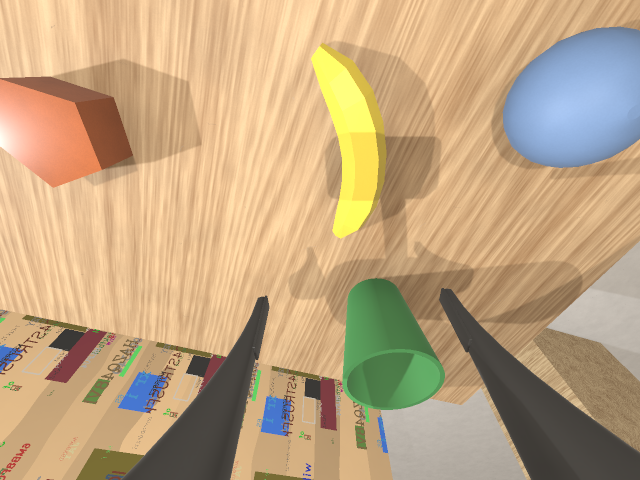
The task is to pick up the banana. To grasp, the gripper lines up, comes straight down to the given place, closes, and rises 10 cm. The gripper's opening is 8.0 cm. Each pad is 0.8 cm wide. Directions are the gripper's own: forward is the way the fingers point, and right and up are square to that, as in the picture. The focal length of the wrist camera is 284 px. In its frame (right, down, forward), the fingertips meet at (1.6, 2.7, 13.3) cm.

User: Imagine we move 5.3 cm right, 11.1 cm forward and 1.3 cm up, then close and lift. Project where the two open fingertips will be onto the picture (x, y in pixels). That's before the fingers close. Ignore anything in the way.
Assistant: (355, 185) and (459, 179)

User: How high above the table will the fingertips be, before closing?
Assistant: 0.6 cm

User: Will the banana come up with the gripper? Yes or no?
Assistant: No
